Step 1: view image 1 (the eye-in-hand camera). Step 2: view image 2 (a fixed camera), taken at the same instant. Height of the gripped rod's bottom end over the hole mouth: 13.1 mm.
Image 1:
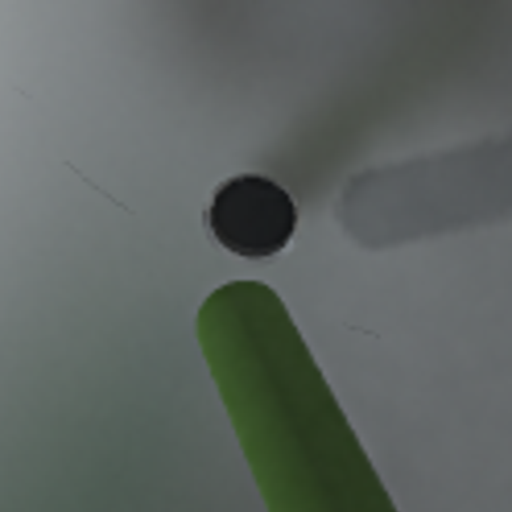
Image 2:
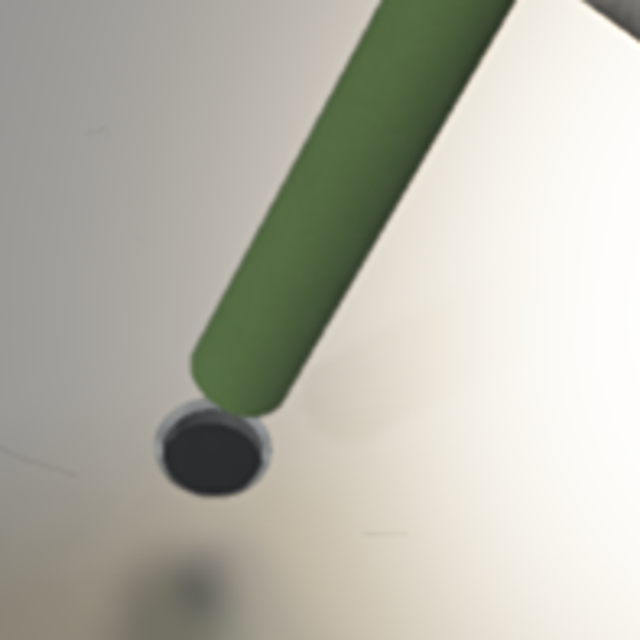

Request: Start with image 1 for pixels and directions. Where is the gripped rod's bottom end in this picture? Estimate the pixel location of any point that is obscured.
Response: [238, 316]
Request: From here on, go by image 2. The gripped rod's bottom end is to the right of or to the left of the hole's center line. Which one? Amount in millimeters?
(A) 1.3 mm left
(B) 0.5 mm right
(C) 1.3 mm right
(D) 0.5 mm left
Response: C
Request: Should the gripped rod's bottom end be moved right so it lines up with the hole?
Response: no
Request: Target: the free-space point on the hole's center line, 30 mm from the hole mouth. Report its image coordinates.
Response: [226, 209]
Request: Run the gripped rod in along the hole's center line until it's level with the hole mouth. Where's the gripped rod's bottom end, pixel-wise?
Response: [227, 480]
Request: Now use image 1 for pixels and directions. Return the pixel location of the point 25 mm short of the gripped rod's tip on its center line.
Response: [313, 475]
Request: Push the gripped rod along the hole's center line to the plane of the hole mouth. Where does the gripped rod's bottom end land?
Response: [254, 252]
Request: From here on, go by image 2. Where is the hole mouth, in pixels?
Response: [213, 447]
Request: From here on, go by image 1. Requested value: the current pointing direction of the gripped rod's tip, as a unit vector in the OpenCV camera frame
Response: [-0.30, -0.28, 0.91]
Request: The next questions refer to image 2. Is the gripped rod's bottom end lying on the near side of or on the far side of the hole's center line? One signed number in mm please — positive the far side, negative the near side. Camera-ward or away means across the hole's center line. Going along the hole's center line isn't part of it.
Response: -2.8
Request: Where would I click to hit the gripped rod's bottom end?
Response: [234, 384]
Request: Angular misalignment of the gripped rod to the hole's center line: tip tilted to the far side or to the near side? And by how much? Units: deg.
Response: near side, 6.7 degrees
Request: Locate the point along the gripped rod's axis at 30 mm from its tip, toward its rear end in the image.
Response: [389, 105]
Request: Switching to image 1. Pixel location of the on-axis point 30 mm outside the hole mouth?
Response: [207, 383]
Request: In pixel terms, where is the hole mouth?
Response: [252, 220]
